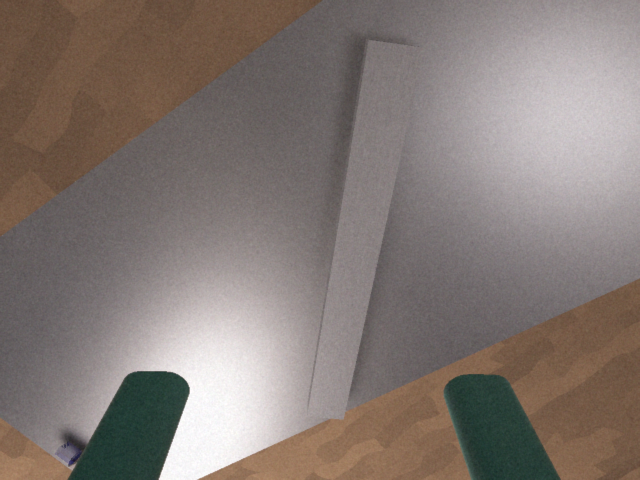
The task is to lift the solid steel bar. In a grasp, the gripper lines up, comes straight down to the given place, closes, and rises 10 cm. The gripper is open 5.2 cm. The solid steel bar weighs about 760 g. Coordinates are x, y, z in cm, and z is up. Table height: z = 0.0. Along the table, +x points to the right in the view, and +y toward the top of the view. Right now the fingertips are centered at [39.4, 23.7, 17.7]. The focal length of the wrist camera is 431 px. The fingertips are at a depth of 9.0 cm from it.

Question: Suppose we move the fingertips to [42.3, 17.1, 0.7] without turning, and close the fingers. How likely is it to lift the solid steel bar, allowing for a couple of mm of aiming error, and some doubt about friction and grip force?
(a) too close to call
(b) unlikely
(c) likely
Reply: c
